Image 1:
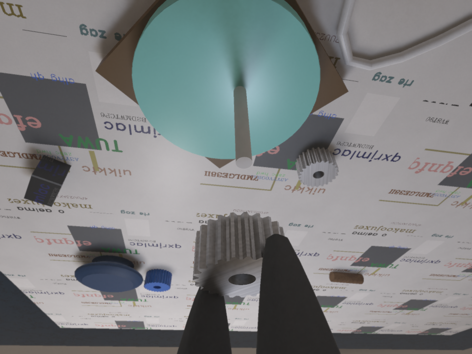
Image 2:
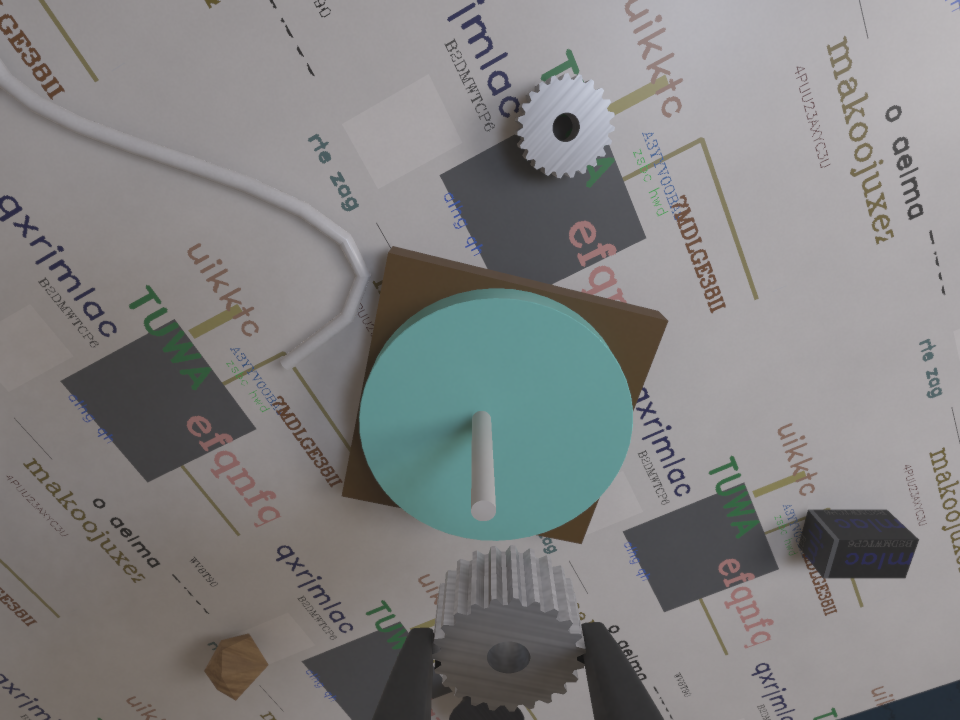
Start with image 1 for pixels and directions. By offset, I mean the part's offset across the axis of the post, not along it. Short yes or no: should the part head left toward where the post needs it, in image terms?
No

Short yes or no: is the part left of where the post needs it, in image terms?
Yes

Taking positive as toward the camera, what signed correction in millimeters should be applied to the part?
+3.5 mm

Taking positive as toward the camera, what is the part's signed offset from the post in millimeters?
-3.5 mm
